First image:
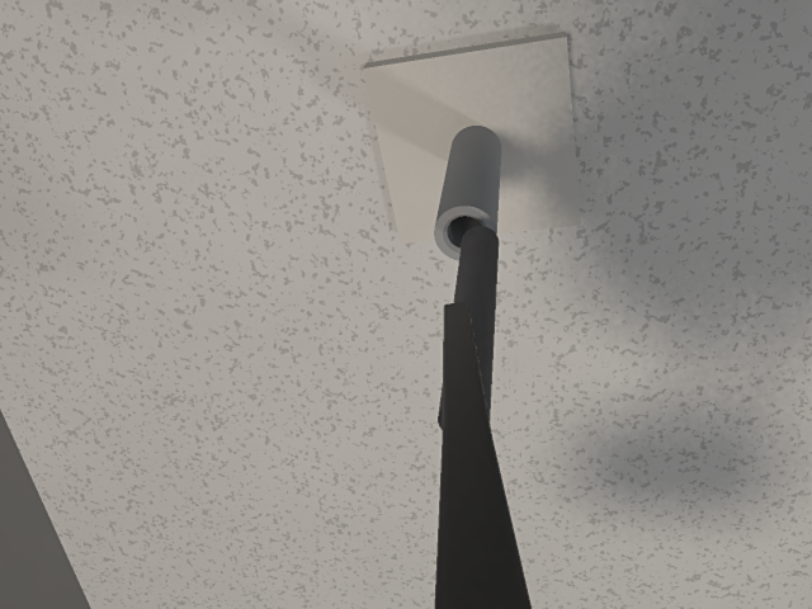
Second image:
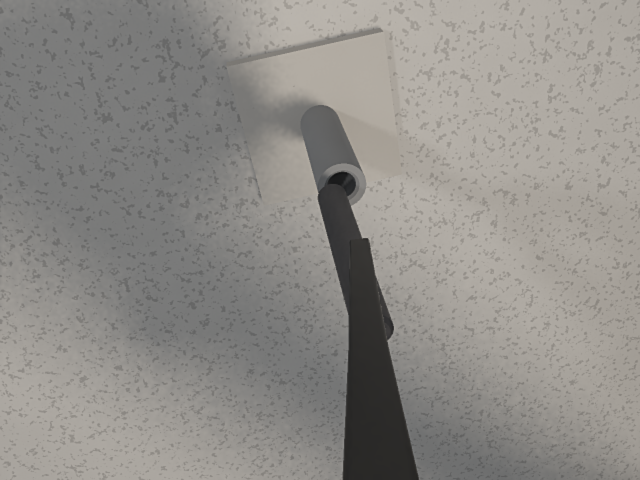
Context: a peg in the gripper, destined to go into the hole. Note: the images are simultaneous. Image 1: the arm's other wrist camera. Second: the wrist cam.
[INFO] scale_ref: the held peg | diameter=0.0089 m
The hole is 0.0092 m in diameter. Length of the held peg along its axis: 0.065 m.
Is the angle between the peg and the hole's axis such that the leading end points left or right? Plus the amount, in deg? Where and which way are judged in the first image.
0°

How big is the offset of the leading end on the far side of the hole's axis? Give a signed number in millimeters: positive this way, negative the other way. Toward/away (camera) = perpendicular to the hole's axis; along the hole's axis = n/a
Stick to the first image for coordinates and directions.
-1.0

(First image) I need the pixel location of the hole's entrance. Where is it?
[465, 234]

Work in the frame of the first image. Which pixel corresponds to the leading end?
[480, 240]

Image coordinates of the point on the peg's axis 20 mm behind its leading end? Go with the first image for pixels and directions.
[476, 284]

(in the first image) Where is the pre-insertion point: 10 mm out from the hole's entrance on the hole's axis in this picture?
[462, 254]

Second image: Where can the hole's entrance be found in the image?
[342, 186]

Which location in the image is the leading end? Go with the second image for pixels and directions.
[331, 195]

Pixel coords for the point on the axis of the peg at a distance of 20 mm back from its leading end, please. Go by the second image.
[341, 228]

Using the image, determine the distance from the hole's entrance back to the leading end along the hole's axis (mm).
4.3

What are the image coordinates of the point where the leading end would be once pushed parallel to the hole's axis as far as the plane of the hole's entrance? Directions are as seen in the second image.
[329, 189]

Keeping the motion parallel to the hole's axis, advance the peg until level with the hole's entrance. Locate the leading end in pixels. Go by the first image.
[481, 232]
